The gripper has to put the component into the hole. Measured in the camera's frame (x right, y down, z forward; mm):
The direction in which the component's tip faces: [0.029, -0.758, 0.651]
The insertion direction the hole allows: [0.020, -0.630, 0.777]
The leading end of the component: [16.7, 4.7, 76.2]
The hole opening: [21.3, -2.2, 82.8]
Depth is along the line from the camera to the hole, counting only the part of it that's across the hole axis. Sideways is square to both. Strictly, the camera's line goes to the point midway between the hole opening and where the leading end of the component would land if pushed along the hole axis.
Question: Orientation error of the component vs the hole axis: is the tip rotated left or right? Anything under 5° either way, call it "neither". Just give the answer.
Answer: neither
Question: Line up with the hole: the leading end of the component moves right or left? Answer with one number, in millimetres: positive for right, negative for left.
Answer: 4.6
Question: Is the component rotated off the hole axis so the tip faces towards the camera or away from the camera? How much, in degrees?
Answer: towards, 10°
